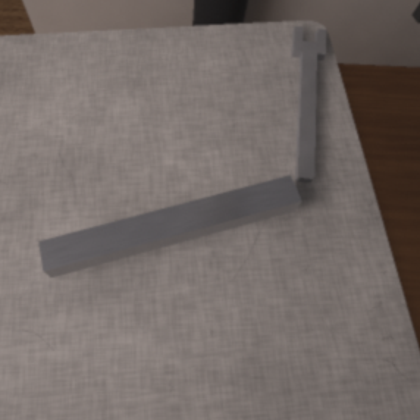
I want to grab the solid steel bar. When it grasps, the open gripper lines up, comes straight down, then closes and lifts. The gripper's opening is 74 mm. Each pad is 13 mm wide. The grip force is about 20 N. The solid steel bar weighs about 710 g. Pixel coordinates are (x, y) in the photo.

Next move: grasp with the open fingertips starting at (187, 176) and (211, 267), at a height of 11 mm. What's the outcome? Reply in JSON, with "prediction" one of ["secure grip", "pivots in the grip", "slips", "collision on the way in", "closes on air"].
{"prediction": "secure grip"}
